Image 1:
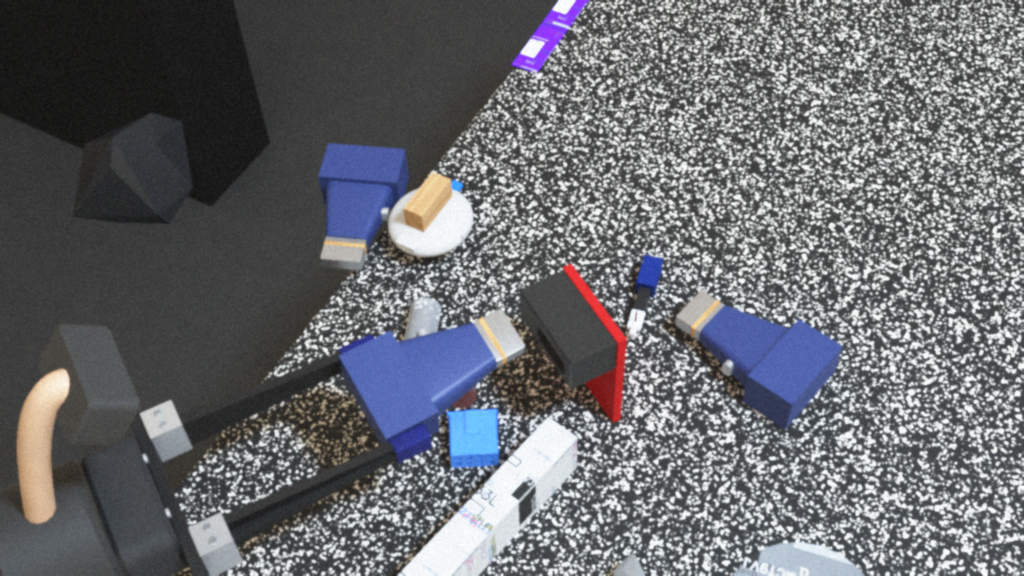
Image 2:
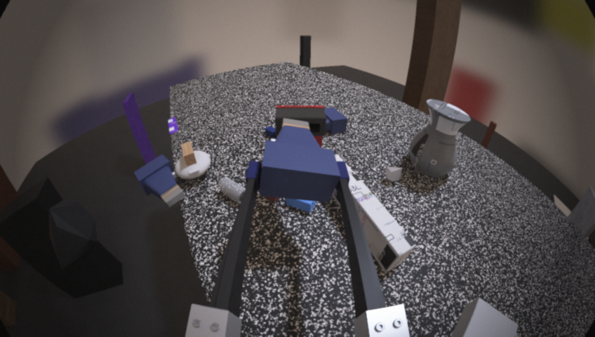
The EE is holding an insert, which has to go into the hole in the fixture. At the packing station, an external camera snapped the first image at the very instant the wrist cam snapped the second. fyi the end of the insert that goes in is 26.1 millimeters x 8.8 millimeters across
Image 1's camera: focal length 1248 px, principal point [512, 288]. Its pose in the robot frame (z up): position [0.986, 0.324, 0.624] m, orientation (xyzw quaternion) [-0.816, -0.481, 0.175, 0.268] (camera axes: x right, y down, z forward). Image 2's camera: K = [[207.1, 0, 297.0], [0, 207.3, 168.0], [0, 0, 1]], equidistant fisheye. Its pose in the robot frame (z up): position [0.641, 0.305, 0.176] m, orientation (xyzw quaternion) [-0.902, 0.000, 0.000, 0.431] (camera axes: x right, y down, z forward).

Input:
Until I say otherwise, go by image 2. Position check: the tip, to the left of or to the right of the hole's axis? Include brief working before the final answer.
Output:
Tip at [295, 123], hole at [307, 128]
Gap along the axis ≈ 15.6 mm
Pushed straight in, it lands at [295, 117]
Its miss has a component of 11.4 px left
Scale that way ≈ 0.9 px/mm
Offset = 11.4 / 0.9 = 12.7 mm
So: left
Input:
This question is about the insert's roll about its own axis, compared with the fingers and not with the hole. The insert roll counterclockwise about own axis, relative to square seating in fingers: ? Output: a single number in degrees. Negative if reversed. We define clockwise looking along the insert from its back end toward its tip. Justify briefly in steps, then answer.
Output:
Across its tip, its midline runs from [283, 121] to [307, 125]
Square in the fingers, that would run from [283, 123] to [307, 123]
So it's rolled about 11° clockwise
So: -11
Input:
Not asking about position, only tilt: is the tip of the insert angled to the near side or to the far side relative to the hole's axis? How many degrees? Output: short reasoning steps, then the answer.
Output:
Tip at [295, 123]
50 mm back along its center line: [296, 152]
If it were straight, that would be at [294, 150]
The difference has a component of 1.4 px to the far side
At about 1.0 px/mm, that's 1.4 / 1.0 = 1.4 mm
Its back end leans asin(1.4 / 50) = 2° that way, so its tip points to the near side
So: near side, 2 deg
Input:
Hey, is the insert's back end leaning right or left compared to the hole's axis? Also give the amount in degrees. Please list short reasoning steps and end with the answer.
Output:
Tip at [295, 123]
50 mm back along its center line: [296, 152]
If it were straight, that would be at [294, 150]
The difference has a component of 1.9 px right
At about 1.21 px/mm, that's 1.9 / 1.21 = 1.6 mm
Its back end leans asin(1.6 / 50) = 2° that way, so its tip points left
So: right, 2 deg
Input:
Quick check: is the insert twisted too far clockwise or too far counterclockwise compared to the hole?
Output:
clockwise
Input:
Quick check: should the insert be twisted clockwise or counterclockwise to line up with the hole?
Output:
counterclockwise
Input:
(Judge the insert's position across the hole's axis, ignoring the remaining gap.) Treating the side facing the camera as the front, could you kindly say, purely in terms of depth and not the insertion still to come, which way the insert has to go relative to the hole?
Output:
Toward the back
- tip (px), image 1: [513, 330]
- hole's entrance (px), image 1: [550, 350]
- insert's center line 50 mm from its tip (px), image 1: [431, 372]
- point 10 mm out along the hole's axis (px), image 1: [534, 358]
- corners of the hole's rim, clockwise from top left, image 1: [537, 324], [564, 363], [564, 376], [537, 337]
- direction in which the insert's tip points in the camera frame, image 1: [0.86, -0.43, 0.27]
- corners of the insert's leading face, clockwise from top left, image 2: [283, 118], [307, 122], [306, 128], [282, 125]
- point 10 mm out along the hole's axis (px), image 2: [307, 132]
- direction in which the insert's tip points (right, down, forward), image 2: [-0.03, -0.65, 0.76]
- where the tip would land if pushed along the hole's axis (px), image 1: [538, 318]
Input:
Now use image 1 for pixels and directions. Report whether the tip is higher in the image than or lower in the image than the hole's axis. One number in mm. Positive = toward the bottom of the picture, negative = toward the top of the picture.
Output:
-18.2
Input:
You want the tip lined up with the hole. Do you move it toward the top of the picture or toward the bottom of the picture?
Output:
down
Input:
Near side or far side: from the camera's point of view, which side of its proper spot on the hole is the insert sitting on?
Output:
Near side
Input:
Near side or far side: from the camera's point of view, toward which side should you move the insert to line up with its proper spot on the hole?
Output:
Far side
